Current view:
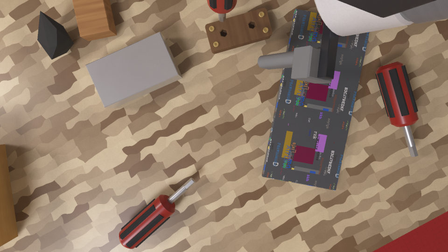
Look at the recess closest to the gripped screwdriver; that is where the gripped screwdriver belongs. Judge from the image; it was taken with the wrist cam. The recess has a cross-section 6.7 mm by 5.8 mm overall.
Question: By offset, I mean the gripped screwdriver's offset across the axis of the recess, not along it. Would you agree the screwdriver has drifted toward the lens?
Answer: No
